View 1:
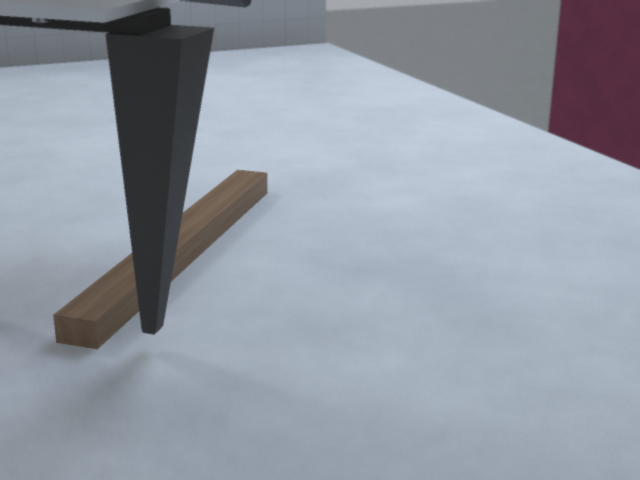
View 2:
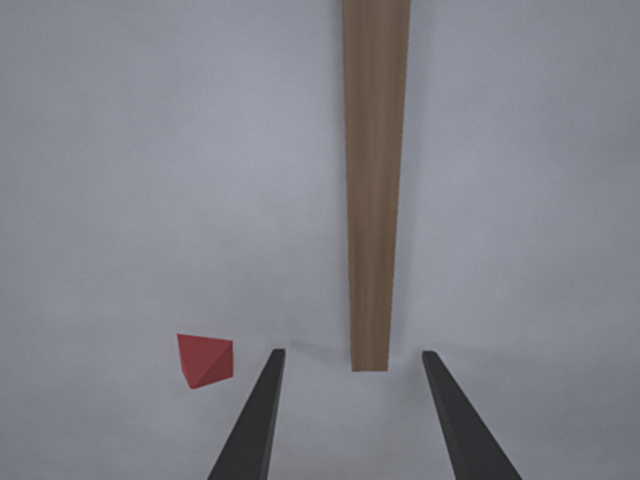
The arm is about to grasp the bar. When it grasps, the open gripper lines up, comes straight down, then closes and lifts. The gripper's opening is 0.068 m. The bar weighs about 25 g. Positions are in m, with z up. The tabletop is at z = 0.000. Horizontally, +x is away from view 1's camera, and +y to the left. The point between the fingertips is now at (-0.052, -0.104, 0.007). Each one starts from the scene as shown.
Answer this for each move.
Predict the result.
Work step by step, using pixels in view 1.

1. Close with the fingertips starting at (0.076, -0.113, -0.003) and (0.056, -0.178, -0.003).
Open fingertips: (147, 223) and (270, 238)
Their height above the table: -0.003 m
Way in: a finger hits the table at (272, 232).
Answer: A finger hits the table on the way in.

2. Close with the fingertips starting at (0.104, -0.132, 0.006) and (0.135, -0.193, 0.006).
Open fingertips: (190, 190) and (303, 173)
Their height above the table: 0.006 m
Way in: clear.
The fingers overlap it by 0.006 m from their tips.
They meet a corner or a slope.
That's too steep for friction to hold.
Answer: It slips out as the fingers close.
